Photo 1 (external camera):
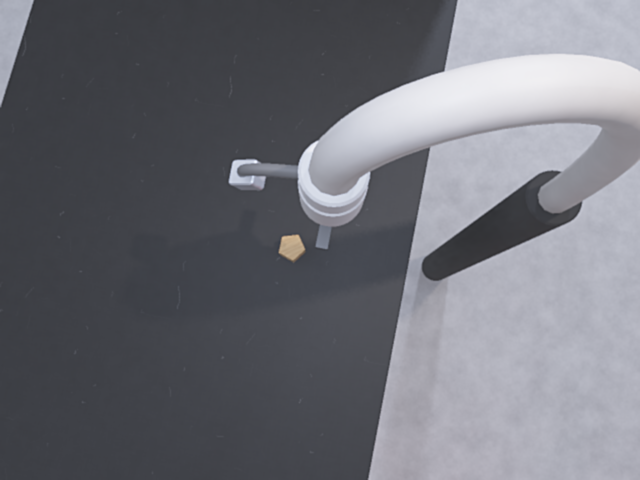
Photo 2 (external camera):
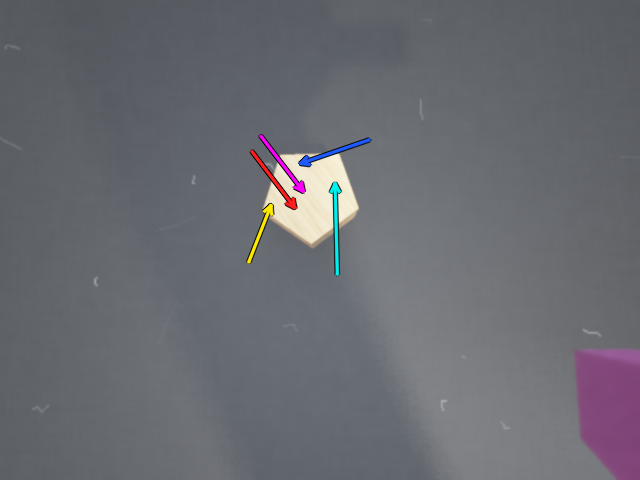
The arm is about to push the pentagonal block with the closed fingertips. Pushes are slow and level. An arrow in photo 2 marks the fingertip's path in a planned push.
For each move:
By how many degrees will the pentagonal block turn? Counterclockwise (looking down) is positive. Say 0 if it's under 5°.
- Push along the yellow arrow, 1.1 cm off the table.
-25
